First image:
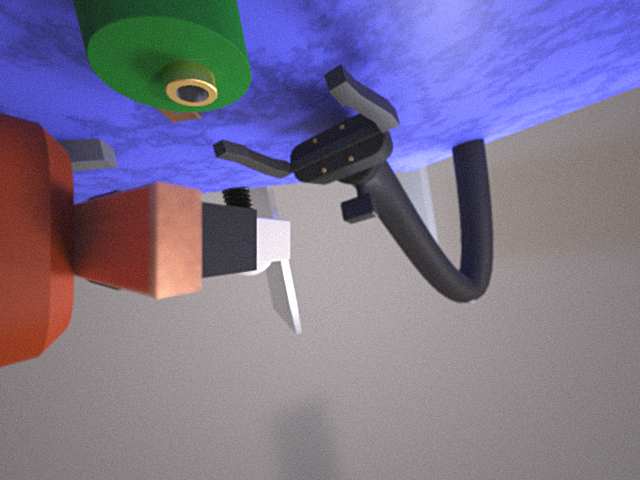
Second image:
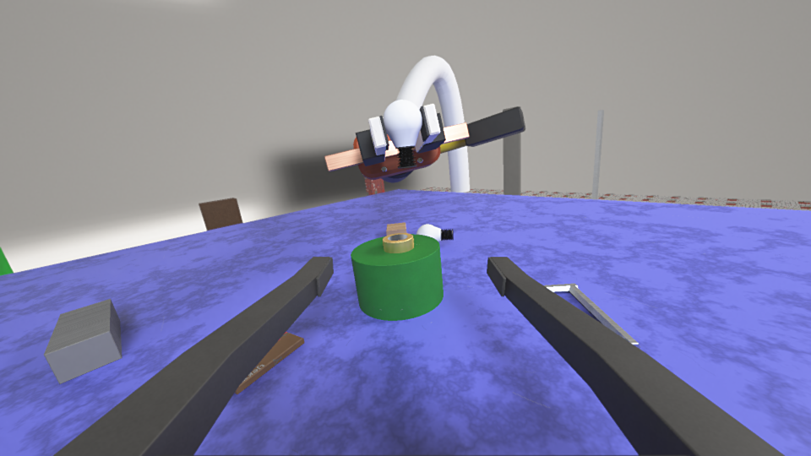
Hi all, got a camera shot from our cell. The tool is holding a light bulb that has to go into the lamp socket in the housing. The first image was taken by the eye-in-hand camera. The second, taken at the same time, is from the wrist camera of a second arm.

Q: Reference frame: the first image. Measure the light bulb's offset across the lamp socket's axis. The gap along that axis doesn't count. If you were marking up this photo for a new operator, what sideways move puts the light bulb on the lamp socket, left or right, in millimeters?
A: Left, 10.3 mm
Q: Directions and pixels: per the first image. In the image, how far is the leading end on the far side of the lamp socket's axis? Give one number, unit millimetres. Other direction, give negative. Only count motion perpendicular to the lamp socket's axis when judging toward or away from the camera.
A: -7.4
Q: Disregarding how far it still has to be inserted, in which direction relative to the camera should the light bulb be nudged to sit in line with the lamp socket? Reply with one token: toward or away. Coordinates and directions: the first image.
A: away
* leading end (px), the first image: (235, 189)
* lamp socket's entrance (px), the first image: (192, 94)
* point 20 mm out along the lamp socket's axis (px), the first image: (201, 134)
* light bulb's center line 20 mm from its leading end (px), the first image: (244, 229)
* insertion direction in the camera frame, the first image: [-0.19, -0.98, -0.07]
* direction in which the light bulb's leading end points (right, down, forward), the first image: [-0.19, -0.98, -0.07]
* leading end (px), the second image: (407, 167)
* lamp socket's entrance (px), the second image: (397, 237)
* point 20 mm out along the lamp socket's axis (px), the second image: (394, 211)
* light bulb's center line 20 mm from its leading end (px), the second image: (404, 137)
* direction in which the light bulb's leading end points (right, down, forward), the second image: [0.11, 0.96, 0.27]
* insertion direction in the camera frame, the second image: [0.11, 0.96, 0.27]
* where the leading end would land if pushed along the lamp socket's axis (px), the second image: (414, 236)
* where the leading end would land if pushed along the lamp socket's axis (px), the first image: (213, 85)
